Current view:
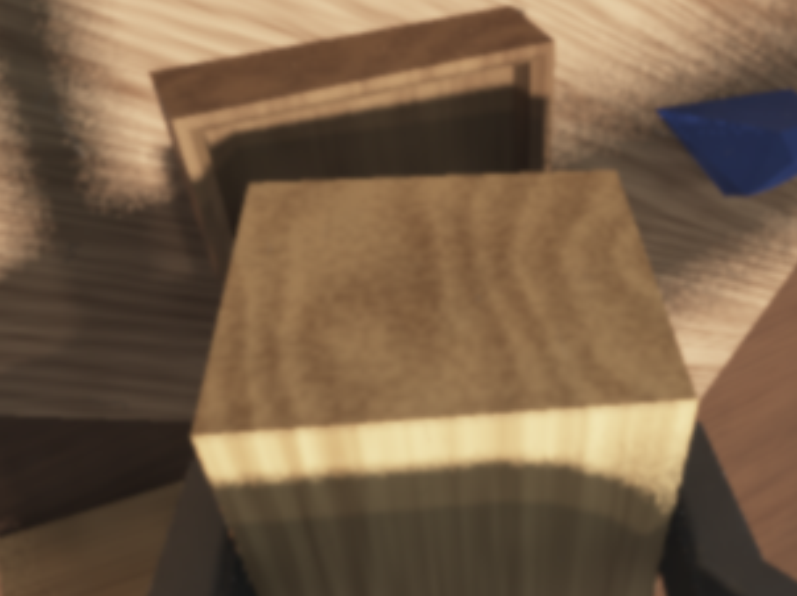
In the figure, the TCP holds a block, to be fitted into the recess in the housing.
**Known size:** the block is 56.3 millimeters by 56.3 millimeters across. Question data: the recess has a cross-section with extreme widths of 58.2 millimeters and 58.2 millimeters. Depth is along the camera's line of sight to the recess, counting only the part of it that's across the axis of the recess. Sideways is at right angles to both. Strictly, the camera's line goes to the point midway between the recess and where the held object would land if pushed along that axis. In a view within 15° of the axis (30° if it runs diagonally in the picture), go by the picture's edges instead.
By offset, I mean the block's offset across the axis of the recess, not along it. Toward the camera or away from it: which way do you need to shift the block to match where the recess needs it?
Toward
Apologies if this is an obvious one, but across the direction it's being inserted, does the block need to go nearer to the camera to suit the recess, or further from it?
nearer
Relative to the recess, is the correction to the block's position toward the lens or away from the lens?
Toward the lens
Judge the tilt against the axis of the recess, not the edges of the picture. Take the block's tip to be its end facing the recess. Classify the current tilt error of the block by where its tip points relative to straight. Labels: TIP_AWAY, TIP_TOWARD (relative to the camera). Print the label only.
TIP_AWAY
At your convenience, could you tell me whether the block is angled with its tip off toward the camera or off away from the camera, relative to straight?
Away
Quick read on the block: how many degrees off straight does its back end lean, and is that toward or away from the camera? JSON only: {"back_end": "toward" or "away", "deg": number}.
{"back_end": "toward", "deg": 10}
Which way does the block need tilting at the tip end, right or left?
Left
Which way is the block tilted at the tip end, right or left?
Right
